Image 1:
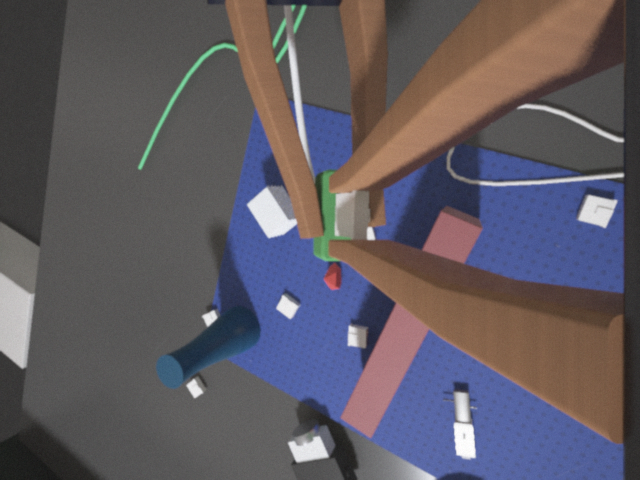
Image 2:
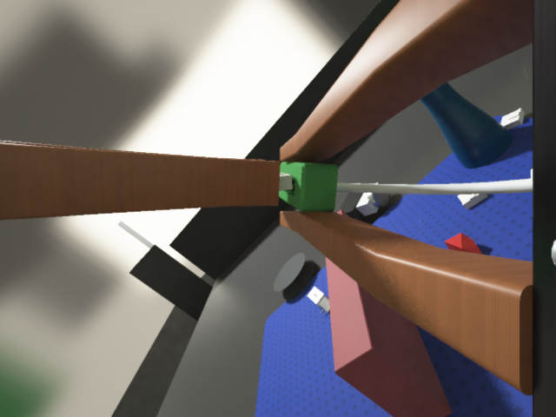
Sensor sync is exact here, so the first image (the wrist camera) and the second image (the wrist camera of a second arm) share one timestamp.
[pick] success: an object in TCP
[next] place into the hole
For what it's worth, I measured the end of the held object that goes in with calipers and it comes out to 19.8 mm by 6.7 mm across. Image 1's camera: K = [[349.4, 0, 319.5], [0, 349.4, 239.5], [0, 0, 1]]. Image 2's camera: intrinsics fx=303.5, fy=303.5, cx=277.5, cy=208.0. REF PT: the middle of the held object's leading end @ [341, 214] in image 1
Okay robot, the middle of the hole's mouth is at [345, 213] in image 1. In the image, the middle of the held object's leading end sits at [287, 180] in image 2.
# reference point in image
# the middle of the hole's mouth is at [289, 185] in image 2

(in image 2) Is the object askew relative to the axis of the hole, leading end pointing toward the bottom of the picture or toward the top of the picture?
up
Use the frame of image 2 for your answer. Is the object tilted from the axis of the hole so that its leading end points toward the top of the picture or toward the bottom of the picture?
up
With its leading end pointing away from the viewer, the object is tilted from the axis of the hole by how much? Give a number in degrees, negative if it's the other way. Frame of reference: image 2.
-1
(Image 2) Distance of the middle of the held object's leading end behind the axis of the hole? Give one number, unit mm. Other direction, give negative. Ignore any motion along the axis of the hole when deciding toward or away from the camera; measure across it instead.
+0.6
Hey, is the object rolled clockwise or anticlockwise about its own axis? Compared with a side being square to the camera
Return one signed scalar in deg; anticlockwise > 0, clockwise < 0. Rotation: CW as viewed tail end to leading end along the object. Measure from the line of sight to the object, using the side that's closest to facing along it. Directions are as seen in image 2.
-6
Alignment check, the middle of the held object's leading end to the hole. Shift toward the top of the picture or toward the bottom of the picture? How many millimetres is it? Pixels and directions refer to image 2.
2.7 mm down
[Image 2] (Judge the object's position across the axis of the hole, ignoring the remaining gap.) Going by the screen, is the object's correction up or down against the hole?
The correction is down on the screen.
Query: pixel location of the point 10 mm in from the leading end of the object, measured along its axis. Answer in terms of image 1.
[351, 215]
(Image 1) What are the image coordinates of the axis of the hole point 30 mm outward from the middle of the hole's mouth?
[371, 213]
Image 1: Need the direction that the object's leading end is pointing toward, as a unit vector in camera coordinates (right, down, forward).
[-0.41, -0.08, 0.91]
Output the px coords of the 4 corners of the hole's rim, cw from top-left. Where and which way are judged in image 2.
[284, 176], [295, 180], [294, 196], [283, 190]
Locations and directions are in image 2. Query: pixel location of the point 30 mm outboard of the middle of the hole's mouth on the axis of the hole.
[227, 183]
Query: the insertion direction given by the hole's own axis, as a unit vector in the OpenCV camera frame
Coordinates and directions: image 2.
[0.98, 0.01, 0.22]
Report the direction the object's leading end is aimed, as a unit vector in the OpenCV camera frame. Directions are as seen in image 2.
[0.97, -0.13, 0.20]
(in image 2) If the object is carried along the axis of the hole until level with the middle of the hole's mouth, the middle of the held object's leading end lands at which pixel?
[289, 180]
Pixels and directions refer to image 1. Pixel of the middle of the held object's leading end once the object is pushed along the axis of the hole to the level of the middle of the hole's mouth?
[340, 214]
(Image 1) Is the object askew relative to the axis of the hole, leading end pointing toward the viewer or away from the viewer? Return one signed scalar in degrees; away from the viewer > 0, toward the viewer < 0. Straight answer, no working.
-8
